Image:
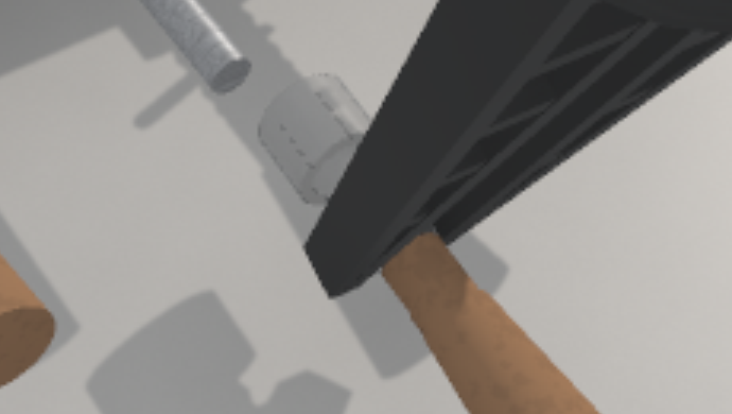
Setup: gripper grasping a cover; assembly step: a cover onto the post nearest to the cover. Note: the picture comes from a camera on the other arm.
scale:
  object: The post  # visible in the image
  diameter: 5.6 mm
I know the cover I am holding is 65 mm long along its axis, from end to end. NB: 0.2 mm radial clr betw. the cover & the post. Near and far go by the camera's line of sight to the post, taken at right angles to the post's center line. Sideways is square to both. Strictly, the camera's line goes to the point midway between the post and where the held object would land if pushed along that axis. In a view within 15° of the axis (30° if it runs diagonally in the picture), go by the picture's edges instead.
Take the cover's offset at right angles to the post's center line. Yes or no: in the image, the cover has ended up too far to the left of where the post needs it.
No

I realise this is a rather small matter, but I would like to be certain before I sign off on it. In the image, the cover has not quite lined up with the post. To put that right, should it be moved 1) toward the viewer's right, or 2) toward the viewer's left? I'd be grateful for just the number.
2

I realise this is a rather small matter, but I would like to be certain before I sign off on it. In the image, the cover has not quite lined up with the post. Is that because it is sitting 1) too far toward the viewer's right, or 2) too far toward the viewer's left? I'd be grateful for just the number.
1

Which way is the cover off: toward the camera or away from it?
Away from the camera, 6 mm.

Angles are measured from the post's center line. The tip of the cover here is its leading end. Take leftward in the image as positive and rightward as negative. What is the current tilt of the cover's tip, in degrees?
-2°
